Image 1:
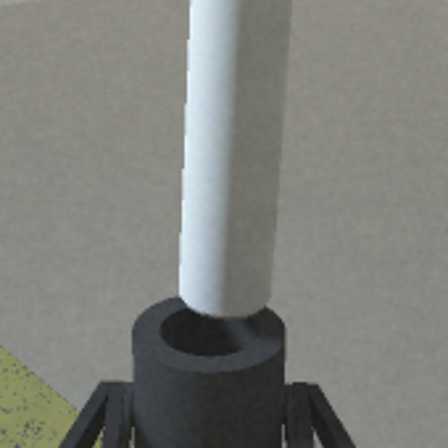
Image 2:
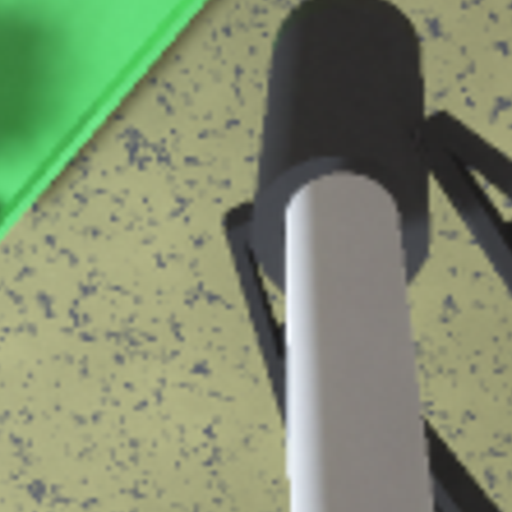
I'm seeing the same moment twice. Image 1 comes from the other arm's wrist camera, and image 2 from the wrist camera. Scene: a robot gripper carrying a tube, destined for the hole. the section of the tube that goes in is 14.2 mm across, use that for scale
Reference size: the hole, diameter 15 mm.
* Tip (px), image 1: (224,296)
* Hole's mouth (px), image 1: (209,329)
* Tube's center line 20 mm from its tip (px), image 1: (231,178)
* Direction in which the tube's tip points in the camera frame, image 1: [-0.05, 0.95, 0.32]
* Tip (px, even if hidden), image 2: (341,217)
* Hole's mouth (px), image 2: (340,235)
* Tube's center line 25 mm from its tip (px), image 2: (349,335)
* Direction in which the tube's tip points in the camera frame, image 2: [-0.07, -0.49, 0.87]
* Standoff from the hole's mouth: 3.4 mm
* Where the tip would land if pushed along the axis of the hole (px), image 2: (342,204)
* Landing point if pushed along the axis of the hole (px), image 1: (224,316)
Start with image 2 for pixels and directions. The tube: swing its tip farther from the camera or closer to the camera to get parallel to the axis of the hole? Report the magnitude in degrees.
1° farther
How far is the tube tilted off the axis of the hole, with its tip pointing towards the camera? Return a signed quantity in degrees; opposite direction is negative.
1
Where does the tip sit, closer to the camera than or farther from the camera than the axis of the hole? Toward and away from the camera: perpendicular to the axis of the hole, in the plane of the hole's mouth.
Closer
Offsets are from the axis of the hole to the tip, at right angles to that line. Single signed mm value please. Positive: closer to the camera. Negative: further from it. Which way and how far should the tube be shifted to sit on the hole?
-4.6
